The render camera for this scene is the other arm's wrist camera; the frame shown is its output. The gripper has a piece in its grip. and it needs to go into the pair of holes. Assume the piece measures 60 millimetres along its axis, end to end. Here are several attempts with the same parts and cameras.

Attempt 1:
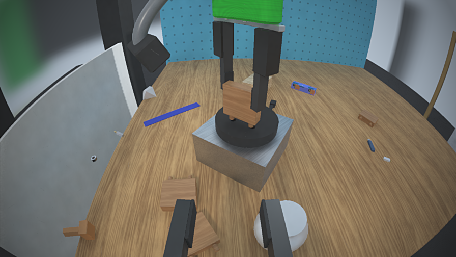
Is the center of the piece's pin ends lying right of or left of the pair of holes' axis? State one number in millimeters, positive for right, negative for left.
-2.2
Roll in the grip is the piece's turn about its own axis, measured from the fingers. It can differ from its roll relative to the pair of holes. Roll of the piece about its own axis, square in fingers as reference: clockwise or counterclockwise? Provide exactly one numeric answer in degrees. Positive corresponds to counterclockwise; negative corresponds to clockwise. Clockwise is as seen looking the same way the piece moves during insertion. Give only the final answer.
+20
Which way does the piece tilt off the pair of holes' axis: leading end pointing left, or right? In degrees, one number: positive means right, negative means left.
0
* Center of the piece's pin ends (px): (241, 122)
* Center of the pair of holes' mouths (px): (242, 123)
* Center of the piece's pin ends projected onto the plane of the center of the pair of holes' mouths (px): (241, 124)
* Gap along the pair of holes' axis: 4.2 mm

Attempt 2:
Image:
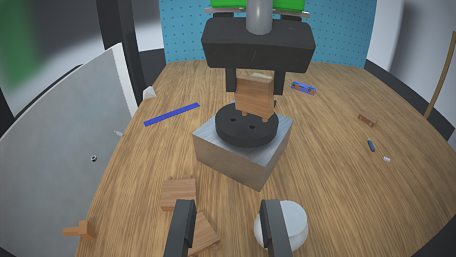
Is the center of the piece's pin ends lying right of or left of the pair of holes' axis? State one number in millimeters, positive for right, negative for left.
+17.5
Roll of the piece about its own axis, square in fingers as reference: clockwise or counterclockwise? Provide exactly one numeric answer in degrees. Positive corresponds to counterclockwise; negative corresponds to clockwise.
-32
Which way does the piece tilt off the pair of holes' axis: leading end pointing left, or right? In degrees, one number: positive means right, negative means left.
+6
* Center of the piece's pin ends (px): (254, 117)
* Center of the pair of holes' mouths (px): (242, 123)
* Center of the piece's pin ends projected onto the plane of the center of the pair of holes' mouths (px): (253, 128)
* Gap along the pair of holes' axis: 19.5 mm
